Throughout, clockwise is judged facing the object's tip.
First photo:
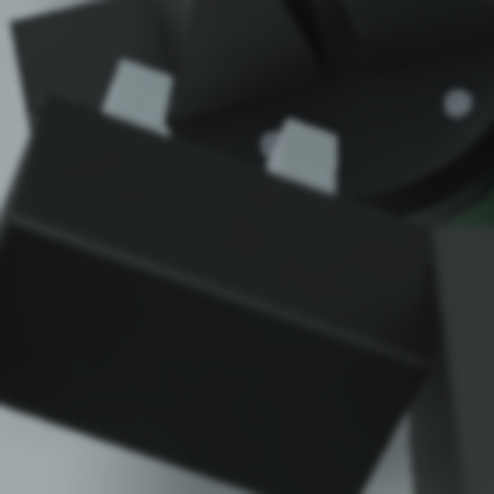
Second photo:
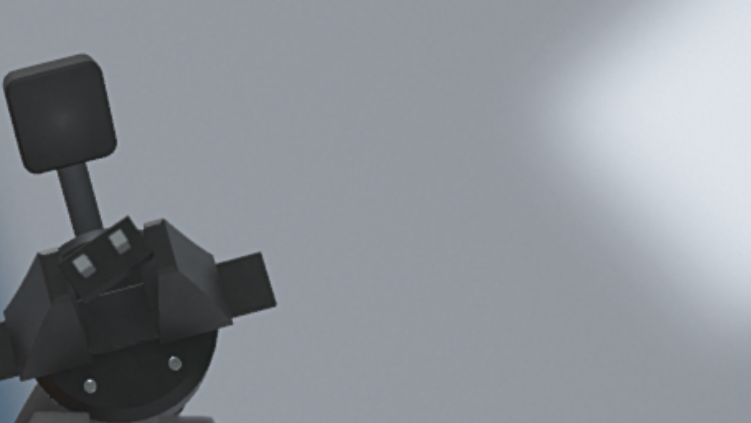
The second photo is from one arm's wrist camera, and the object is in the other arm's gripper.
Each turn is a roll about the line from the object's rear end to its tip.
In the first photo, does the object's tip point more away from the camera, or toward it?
away
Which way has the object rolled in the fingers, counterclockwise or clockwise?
counterclockwise
